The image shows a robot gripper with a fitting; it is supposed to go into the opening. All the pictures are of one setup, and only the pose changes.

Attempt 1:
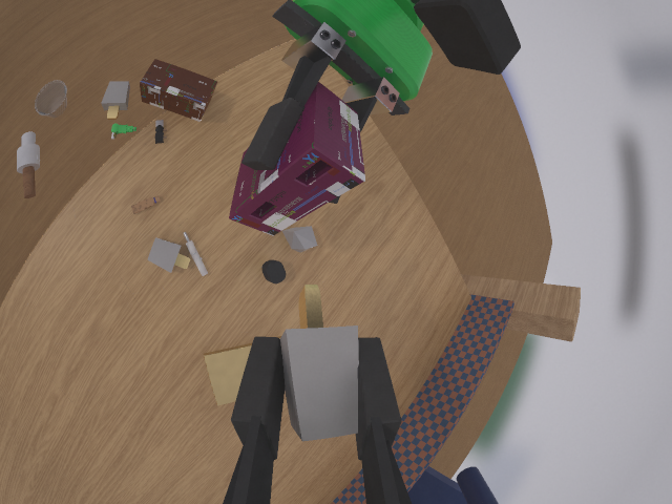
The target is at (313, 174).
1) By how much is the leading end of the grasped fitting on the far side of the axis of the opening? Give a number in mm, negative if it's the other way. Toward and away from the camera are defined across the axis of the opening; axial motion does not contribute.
10.8
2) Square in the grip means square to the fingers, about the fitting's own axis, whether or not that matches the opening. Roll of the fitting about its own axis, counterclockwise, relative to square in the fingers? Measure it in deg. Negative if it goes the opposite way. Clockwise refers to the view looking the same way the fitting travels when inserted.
-12.9
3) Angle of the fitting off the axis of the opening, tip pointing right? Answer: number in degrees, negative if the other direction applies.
-4.7
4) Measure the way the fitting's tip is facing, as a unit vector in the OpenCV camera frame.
[-0.11, -0.90, 0.42]
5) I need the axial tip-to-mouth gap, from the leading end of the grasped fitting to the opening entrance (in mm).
50.1

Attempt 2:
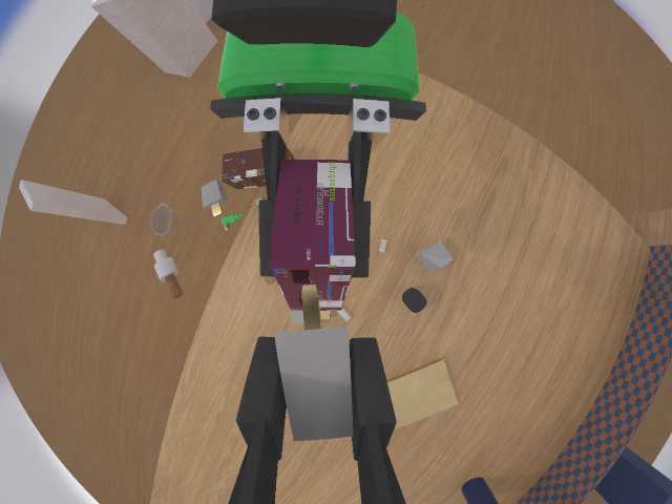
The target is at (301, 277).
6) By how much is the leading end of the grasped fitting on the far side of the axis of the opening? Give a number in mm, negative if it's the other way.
-3.9
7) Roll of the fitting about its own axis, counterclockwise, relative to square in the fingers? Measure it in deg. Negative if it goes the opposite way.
2.1
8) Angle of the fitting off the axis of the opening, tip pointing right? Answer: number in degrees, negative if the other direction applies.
-5.7
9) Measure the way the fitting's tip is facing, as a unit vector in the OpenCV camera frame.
[-0.11, -0.91, 0.41]
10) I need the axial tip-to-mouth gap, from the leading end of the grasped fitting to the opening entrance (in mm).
6.2

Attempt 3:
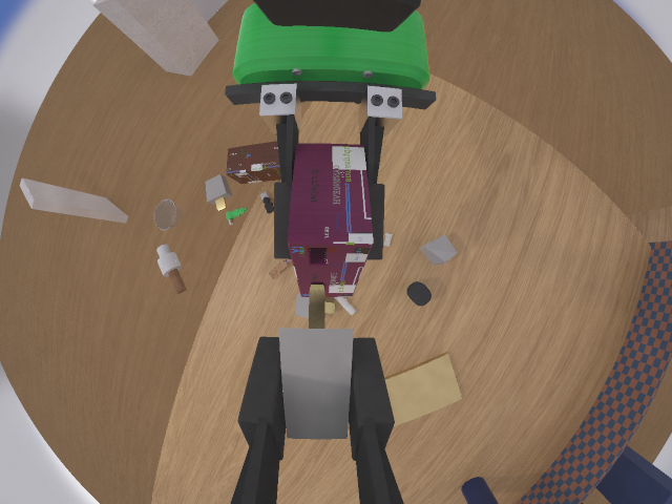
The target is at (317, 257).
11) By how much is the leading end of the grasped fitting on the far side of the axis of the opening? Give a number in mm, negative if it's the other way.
0.0
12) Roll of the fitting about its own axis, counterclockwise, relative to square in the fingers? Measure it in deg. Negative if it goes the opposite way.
0.0
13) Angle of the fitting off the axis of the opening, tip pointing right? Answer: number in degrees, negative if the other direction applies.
0.0
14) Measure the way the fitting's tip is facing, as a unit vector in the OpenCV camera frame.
[-0.01, -0.91, 0.42]
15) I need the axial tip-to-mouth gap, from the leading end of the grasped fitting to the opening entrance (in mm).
14.0

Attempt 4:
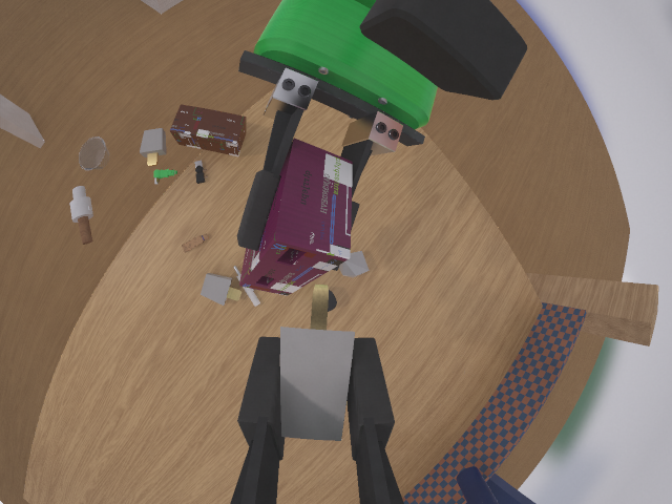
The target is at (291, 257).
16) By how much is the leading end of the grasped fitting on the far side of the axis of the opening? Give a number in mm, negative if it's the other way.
-2.7
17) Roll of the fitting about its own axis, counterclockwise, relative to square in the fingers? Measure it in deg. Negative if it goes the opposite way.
0.0
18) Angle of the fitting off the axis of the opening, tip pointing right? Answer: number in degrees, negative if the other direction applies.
0.0
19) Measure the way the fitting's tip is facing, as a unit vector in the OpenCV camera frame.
[0.05, -0.91, 0.41]
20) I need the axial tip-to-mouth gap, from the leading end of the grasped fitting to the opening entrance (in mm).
13.3

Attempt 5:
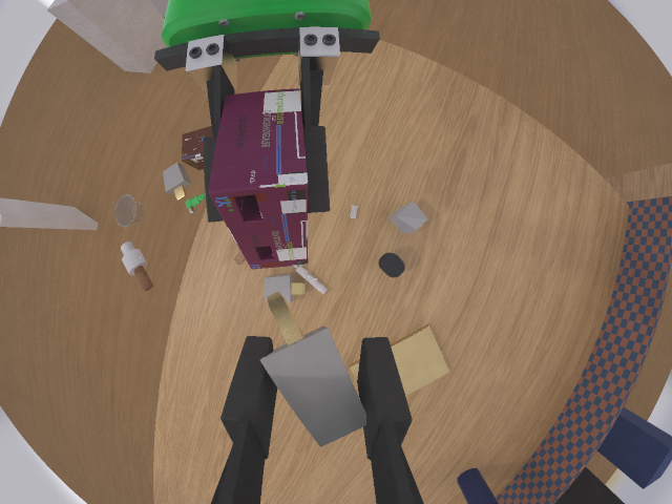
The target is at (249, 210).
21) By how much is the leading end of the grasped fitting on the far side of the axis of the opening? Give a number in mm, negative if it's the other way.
17.1
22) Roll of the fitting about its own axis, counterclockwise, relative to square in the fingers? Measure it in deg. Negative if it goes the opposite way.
-2.8
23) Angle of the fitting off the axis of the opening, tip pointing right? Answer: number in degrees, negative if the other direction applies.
-21.2
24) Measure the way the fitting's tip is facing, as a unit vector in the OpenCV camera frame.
[-0.45, -0.87, 0.18]
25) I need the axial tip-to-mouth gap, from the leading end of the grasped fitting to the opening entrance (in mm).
27.2

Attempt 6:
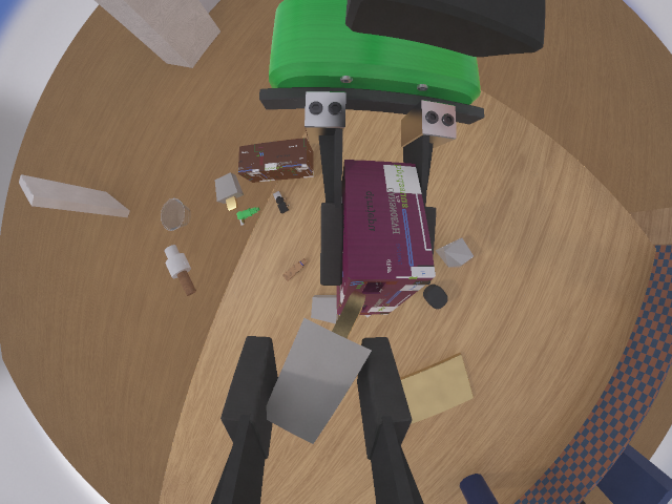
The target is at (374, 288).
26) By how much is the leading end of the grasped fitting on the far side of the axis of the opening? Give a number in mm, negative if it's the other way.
-0.9
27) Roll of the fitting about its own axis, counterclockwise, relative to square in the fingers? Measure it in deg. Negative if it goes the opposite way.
4.5
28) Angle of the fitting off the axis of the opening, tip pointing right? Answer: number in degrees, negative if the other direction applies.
26.9
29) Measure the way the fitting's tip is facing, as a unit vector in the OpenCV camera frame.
[0.45, -0.83, 0.35]
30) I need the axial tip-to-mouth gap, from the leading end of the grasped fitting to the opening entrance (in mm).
3.3

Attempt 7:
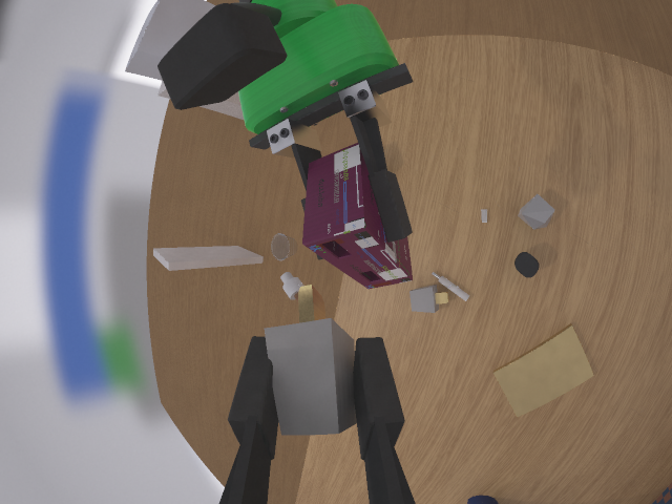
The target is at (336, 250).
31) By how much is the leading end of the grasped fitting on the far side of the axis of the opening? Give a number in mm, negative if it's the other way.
-12.6
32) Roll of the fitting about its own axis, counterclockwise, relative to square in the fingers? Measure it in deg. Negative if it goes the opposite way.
17.5
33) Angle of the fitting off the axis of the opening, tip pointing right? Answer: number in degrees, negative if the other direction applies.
-6.0
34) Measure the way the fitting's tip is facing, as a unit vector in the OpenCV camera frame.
[-0.10, -0.85, 0.52]
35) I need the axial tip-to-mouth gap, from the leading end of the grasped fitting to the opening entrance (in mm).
25.6

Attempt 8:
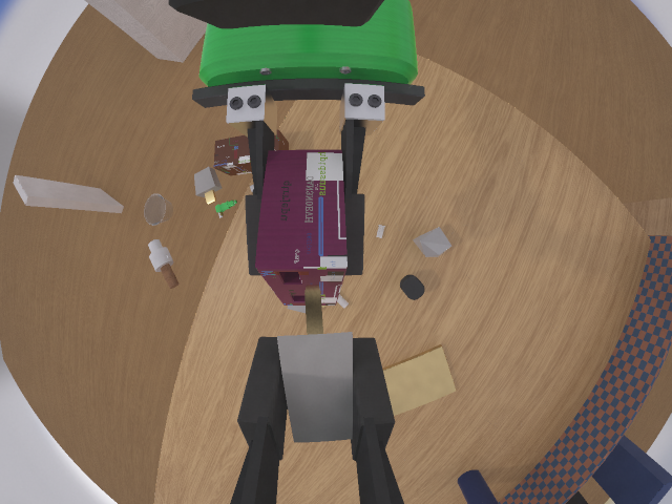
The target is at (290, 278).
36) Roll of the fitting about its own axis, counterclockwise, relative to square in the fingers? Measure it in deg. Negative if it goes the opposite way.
-0.1
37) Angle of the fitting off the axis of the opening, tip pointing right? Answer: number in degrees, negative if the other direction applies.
-3.0
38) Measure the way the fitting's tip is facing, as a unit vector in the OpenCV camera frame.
[-0.08, -0.94, 0.34]
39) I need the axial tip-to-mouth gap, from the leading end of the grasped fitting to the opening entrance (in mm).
4.0
